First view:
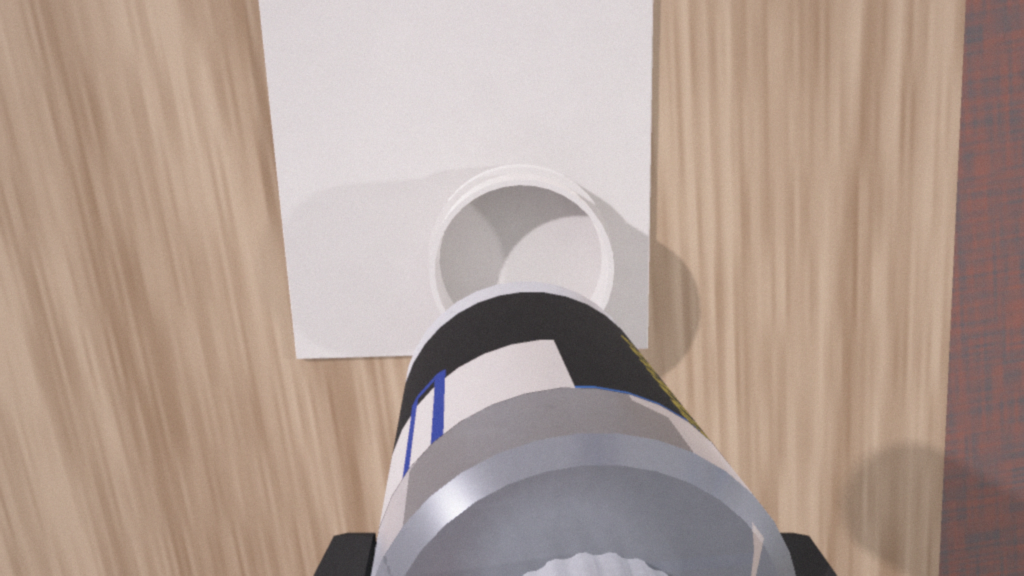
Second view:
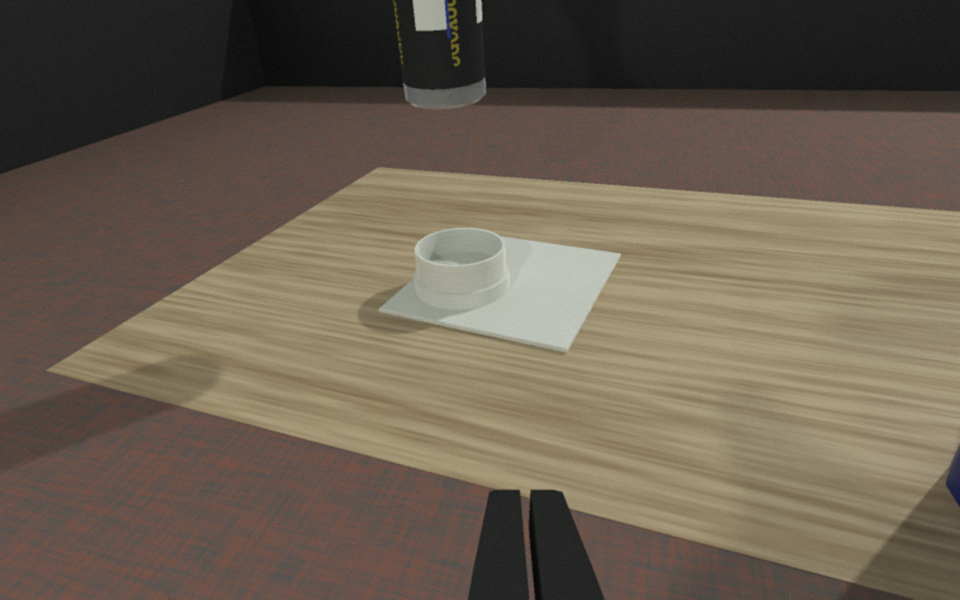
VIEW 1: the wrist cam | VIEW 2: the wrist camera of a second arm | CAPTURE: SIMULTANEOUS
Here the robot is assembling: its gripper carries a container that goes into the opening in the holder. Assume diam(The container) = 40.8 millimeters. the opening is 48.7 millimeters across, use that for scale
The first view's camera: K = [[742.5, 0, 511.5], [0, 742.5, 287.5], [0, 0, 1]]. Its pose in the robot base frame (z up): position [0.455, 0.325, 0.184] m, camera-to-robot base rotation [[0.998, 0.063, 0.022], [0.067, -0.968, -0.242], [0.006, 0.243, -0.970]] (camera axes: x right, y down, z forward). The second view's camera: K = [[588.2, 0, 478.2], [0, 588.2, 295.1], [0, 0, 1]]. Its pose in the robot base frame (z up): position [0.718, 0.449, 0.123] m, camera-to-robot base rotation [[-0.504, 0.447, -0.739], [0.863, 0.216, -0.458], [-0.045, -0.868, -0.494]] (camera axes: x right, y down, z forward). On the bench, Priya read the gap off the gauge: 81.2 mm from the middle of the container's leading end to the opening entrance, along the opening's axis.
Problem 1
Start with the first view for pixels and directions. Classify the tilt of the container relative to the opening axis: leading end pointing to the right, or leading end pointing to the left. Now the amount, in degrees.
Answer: 4° left

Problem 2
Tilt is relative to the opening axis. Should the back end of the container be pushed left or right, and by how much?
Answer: Left, 4°
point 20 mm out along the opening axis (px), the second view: (457, 213)
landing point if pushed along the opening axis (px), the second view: (456, 244)
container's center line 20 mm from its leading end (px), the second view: (442, 57)
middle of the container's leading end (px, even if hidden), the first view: (522, 392)

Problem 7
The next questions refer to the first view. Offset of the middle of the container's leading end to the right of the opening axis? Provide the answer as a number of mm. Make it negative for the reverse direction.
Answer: -1

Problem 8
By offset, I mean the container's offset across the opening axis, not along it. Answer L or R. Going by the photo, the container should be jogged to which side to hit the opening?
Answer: R
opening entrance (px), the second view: (459, 245)
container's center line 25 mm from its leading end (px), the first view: (538, 455)
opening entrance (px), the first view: (521, 272)
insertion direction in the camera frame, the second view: [0.05, 0.87, 0.49]
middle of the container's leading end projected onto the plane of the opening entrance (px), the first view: (516, 282)

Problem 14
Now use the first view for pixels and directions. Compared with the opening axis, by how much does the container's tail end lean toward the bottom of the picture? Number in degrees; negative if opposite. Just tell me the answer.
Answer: -1

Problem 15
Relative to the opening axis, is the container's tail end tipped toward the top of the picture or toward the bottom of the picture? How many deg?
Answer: 1° up
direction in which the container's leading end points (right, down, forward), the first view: [-0.08, -0.22, 0.97]
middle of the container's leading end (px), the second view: (446, 98)

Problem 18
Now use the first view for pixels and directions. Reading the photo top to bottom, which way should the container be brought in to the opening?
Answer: Toward the top

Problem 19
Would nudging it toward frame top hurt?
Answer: No
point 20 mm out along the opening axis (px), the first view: (523, 289)
